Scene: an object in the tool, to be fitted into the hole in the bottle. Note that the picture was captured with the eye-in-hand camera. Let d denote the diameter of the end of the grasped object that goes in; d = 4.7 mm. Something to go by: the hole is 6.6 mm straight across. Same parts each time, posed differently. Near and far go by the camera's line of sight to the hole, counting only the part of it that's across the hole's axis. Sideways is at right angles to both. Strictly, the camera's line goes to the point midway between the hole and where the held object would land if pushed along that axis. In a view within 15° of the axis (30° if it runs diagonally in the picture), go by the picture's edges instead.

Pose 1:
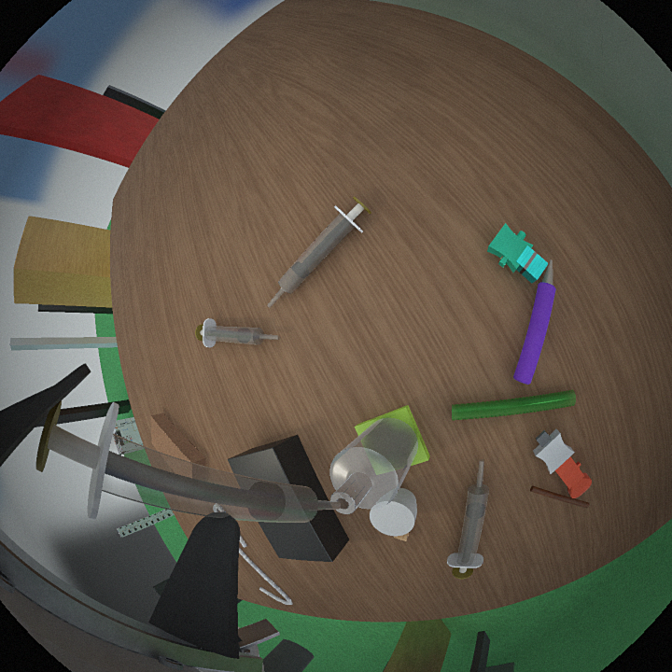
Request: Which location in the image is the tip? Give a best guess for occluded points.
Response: (337, 505)

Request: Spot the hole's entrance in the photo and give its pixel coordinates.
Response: (342, 503)

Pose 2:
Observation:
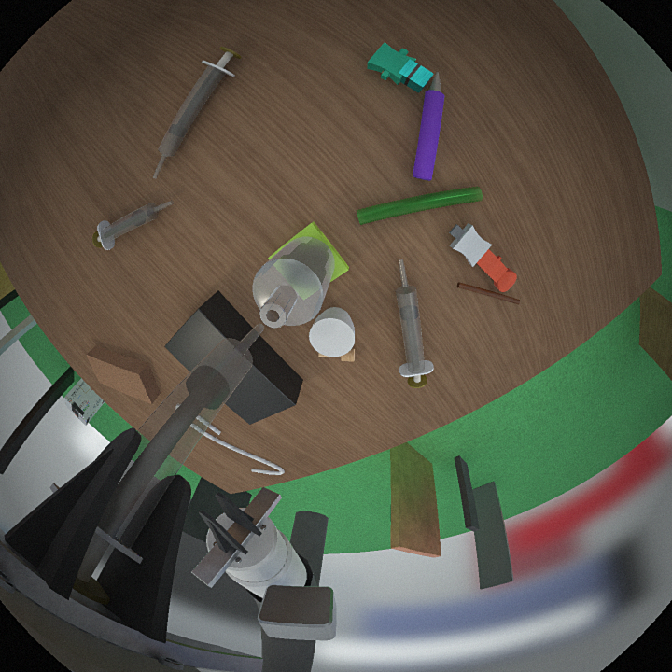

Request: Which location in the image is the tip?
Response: (260, 327)

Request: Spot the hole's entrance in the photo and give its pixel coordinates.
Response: (272, 316)
